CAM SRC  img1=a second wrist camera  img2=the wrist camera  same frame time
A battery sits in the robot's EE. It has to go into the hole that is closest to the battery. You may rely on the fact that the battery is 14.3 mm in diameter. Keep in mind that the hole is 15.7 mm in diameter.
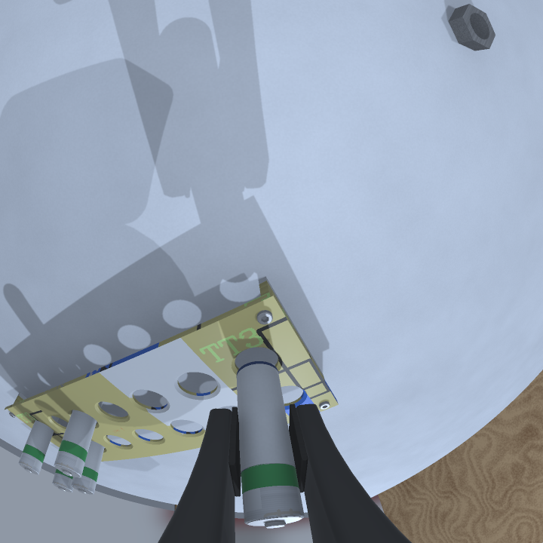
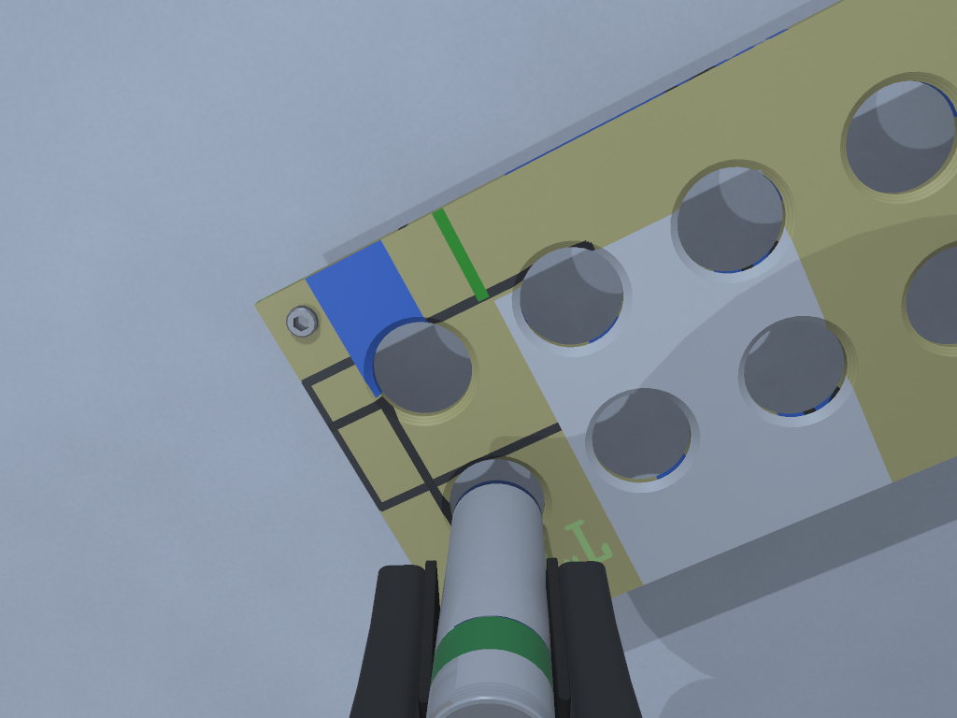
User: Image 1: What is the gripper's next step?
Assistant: It's lined up and straight, so slide it straight in.

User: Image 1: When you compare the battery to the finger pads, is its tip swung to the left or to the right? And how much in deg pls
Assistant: 2 degrees left
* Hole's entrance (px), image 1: (257, 365)
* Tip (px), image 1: (257, 374)
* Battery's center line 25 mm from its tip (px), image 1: (264, 438)
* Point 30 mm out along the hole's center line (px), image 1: (265, 440)
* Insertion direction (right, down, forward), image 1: [-0.11, -0.48, 0.87]
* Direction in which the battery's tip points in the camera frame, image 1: [-0.10, -0.48, 0.87]
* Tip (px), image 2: (497, 519)
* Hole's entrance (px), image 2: (496, 506)
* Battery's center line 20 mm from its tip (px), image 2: (494, 591)
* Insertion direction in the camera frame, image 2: [0.04, -0.32, 0.95]
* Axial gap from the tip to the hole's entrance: 4.3 mm
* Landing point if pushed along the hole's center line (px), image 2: (498, 506)
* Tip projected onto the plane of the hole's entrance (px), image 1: (256, 364)

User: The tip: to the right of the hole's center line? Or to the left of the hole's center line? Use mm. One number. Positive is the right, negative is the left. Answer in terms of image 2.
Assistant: 0.2
